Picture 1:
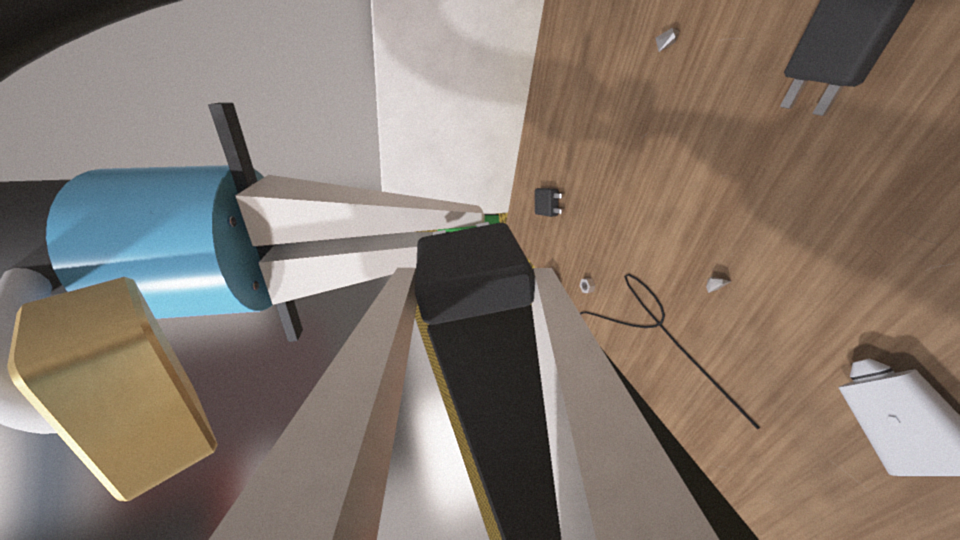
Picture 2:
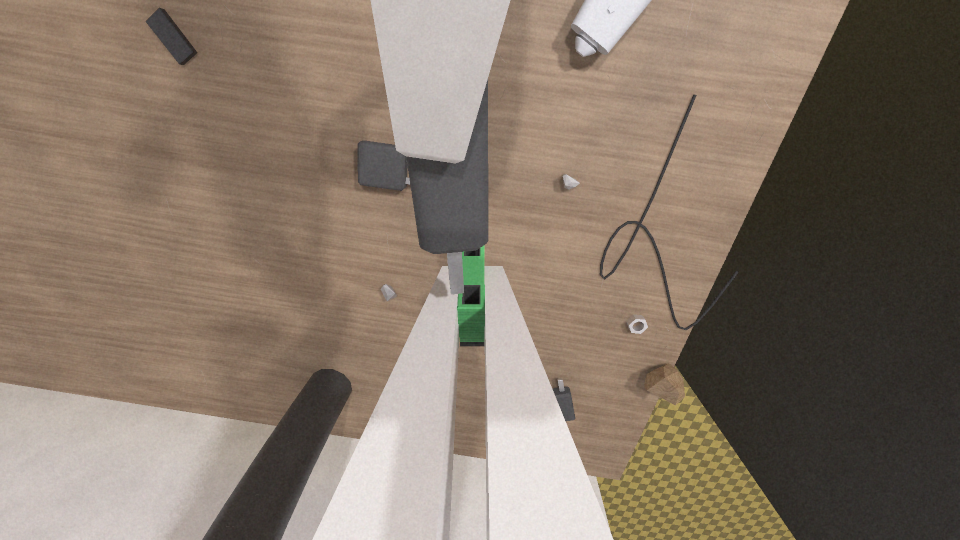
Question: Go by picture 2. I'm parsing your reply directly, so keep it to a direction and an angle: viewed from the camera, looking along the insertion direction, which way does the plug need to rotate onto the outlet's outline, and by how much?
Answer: clockwise 8°
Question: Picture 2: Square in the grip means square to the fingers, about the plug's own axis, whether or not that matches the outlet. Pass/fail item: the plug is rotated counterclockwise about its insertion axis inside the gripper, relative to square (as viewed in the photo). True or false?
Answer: True
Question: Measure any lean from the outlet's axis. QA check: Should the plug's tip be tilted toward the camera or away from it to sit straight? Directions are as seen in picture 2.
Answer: The tip should be tilted 8° away from the camera.
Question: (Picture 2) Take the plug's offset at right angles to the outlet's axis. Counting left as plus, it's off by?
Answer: 6.0 mm
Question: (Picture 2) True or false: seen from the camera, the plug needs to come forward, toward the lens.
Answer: False
